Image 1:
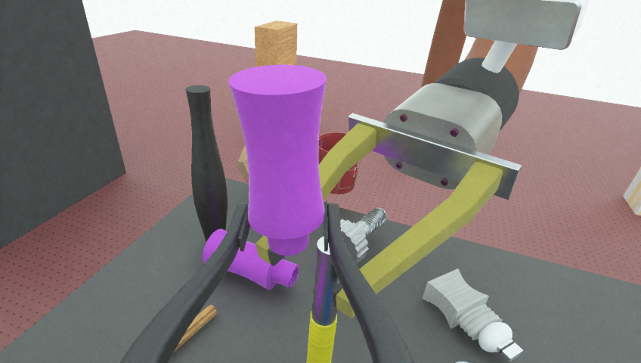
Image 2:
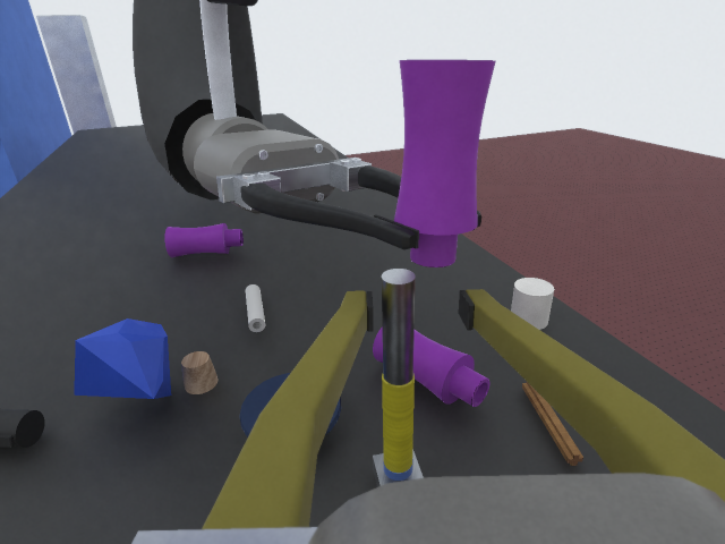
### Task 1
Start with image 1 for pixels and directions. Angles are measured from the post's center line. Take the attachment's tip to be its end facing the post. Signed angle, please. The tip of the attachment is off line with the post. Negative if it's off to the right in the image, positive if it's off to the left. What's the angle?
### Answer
-4°

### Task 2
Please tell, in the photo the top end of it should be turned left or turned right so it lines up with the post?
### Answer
right

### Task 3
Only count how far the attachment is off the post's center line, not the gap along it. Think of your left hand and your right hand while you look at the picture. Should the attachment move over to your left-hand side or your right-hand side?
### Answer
It should move over to the right-hand side.

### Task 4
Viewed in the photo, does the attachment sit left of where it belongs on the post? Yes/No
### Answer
Yes
